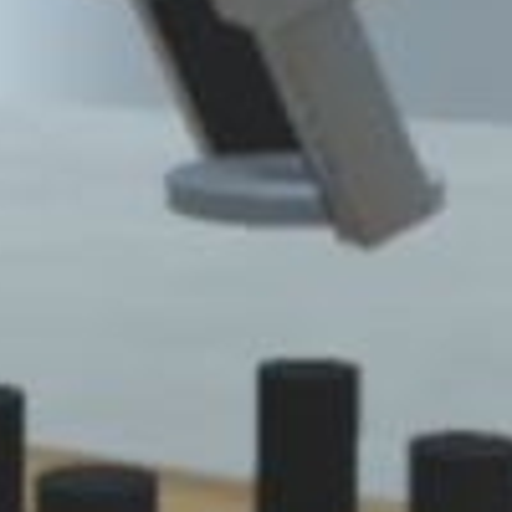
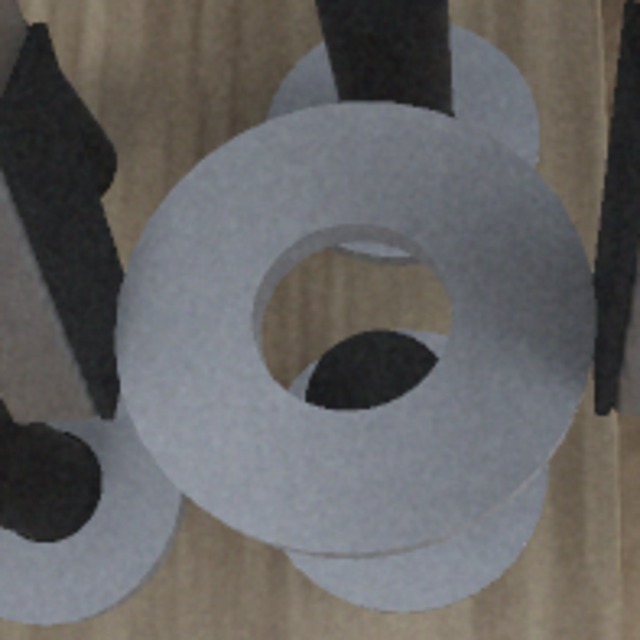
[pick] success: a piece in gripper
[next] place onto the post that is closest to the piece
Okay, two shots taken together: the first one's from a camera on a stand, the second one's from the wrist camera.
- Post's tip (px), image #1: (308, 367)
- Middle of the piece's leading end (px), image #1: (305, 205)
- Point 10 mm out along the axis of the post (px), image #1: (309, 297)
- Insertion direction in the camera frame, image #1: [-0.03, 0.97, 0.22]
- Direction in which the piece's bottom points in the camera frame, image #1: [-0.02, 0.97, 0.24]
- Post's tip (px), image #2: (378, 399)
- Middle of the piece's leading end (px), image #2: (356, 330)
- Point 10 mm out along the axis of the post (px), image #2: (369, 376)
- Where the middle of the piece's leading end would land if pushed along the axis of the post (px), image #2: (378, 392)
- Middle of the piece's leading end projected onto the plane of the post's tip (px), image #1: (303, 368)
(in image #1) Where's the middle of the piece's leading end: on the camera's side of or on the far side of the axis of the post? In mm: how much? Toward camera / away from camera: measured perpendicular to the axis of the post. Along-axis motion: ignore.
Camera's side, 0.3 mm
